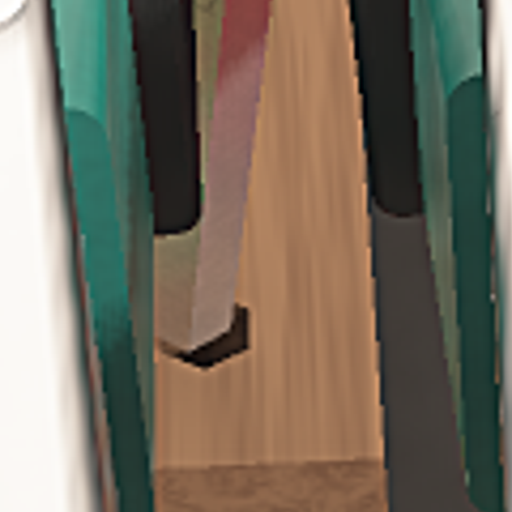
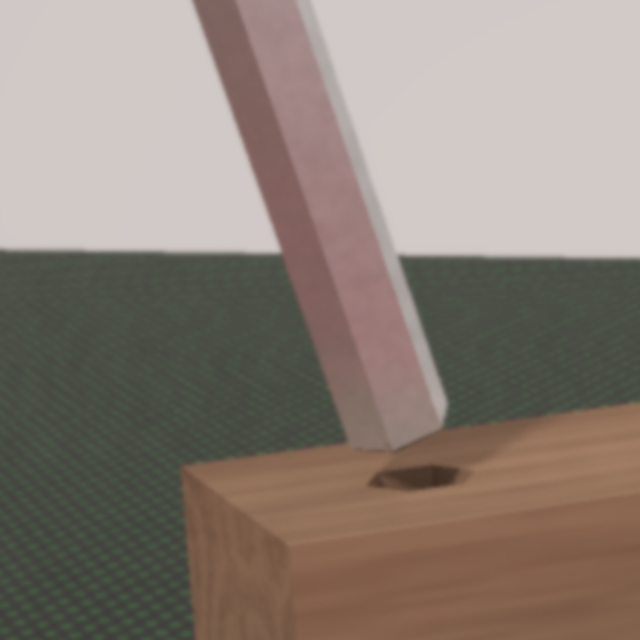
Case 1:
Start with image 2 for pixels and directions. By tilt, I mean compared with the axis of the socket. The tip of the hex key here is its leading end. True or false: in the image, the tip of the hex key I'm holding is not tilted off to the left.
True
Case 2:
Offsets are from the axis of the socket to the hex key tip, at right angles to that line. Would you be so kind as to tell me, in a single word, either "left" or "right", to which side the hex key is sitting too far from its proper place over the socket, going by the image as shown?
left
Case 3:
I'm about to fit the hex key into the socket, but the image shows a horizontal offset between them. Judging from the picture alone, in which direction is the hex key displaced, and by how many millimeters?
Left, 1.0 mm.
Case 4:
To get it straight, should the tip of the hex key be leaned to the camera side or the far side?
Lean it 12.3° to the camera side.
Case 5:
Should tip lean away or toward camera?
toward
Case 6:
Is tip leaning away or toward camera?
away
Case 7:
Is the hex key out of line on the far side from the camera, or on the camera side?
On the far side from the camera, 0.9 mm.
